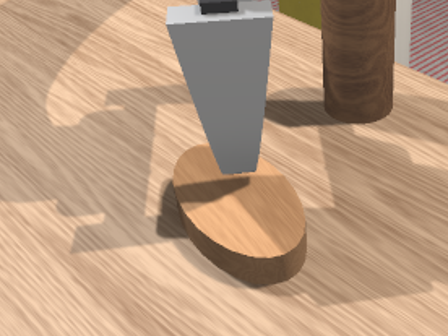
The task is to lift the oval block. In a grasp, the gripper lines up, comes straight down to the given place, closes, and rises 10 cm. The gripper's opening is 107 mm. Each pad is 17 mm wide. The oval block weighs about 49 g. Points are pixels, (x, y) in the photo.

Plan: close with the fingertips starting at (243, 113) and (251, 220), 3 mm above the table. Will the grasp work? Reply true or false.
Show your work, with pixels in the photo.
Way in: a finger hits the oval block at (233, 200).
Answer: false
